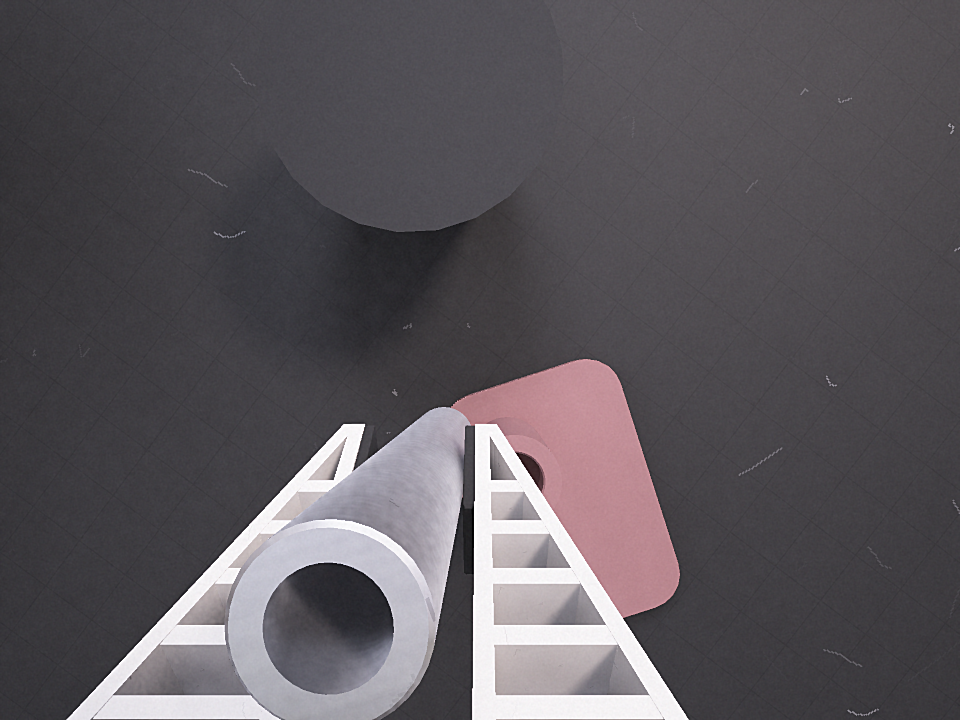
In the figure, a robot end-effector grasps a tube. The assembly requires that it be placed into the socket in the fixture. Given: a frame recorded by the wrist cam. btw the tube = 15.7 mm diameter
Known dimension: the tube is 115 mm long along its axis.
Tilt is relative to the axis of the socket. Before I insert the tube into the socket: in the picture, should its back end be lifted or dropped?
Dropped
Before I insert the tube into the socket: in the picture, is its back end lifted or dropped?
Lifted
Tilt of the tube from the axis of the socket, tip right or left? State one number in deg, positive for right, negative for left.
0.7
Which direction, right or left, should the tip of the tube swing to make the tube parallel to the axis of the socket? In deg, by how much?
0.7 degrees left
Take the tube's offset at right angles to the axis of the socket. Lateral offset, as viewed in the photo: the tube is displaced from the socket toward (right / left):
Left
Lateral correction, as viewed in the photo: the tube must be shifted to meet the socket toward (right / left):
Right
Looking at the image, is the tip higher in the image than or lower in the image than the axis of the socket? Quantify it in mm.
12.9 mm higher
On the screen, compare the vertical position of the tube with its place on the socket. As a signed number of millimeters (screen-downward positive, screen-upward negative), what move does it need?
+12.9 mm
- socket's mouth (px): (514, 482)
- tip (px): (443, 436)
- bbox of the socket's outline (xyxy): [485, 453, 543, 511]
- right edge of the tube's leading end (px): (473, 436)
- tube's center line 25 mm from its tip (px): (435, 450)
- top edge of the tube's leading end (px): (443, 407)
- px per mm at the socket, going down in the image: 3.6
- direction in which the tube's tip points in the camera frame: [0.01, 0.01, 1.00]
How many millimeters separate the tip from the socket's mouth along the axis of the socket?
Unclear when looking along the axis: probably 0 to 13 mm. A look from the side would help.
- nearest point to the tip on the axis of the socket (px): (515, 484)
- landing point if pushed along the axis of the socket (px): (444, 434)
